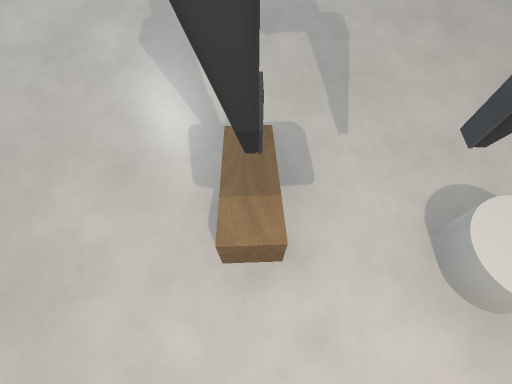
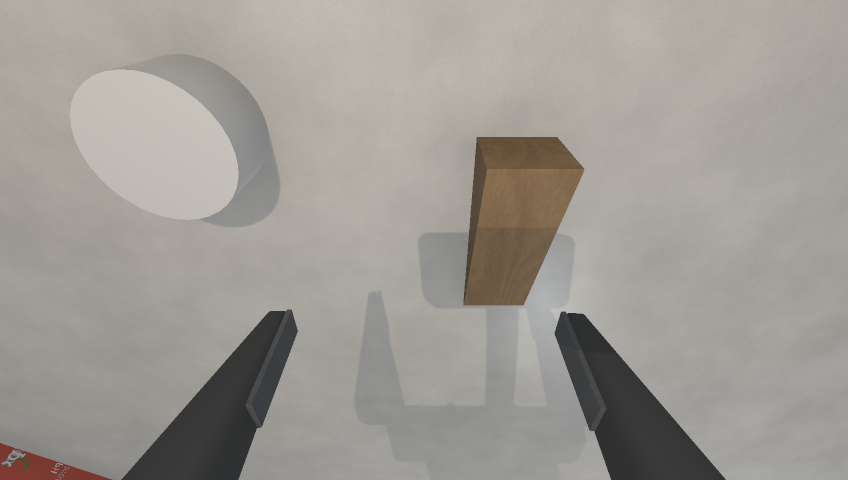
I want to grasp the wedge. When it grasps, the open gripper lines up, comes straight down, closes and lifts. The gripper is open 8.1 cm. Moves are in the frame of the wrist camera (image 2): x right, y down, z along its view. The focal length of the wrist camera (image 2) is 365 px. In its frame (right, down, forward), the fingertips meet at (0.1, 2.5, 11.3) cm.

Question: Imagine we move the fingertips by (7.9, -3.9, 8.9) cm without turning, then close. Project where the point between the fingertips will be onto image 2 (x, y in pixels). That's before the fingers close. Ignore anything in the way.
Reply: (568, 215)

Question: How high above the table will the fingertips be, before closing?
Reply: 1.0 cm

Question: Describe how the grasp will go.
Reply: A finger hits the wedge on the way in.

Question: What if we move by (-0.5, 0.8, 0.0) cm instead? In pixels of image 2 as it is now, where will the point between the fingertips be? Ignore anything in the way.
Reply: (410, 345)

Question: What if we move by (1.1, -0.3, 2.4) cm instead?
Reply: (453, 299)
